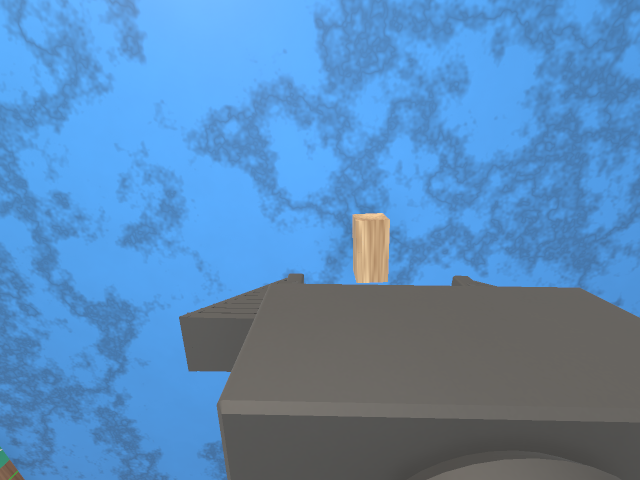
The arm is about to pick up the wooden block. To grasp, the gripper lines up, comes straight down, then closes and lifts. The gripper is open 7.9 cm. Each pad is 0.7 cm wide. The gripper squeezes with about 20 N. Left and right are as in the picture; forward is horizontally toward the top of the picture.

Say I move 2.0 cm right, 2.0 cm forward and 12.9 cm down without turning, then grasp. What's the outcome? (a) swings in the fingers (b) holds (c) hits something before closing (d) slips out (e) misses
e

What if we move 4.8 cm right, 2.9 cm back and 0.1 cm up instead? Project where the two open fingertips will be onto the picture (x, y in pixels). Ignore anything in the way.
(388, 328) and (529, 330)

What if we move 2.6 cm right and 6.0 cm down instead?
(344, 246) and (448, 247)
